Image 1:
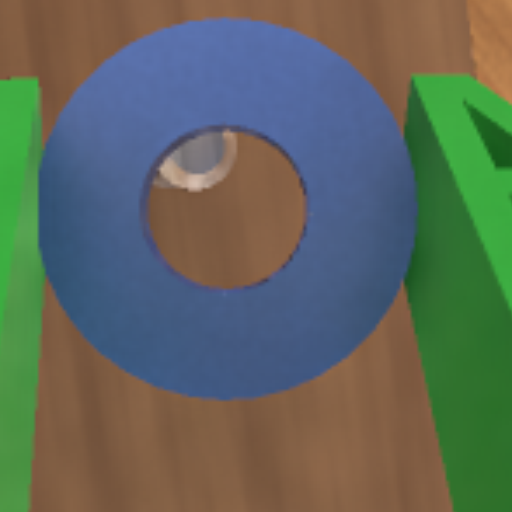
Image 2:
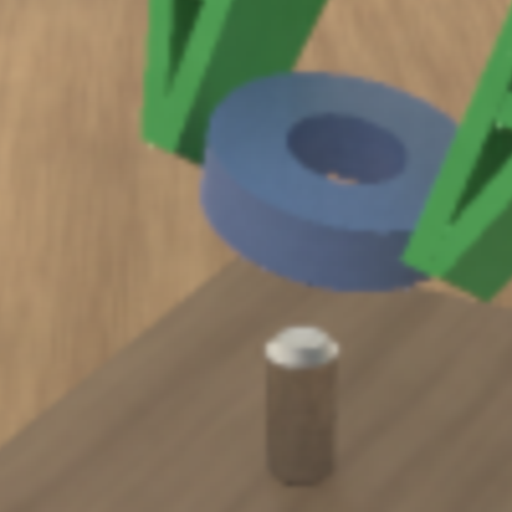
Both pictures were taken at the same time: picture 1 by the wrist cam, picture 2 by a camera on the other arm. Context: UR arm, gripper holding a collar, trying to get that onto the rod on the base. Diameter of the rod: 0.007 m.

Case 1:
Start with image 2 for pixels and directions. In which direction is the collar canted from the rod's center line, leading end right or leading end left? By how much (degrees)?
10° left
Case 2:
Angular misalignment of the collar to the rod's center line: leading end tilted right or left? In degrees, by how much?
10° left
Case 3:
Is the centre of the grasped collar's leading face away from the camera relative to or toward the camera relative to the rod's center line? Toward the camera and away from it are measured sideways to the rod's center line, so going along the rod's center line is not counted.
away
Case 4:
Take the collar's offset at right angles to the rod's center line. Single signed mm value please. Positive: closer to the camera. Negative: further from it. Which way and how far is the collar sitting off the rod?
-4
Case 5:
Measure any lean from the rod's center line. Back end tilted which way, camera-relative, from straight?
Toward the camera.
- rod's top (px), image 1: (197, 146)
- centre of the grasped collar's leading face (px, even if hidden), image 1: (226, 209)
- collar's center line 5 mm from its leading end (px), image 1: (224, 209)
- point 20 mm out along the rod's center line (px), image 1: (255, 140)
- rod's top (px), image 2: (301, 338)
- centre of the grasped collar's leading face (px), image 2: (333, 210)
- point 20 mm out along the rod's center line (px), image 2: (303, 138)
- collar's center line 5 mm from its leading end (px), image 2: (343, 165)
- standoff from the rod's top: 11 mm
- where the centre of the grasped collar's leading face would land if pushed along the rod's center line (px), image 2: (331, 319)
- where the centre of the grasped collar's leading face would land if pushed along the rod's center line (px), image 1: (196, 206)
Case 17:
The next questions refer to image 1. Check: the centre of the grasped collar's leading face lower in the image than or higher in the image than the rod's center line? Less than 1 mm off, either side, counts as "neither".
lower
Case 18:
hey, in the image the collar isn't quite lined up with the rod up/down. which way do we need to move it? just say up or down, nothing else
up
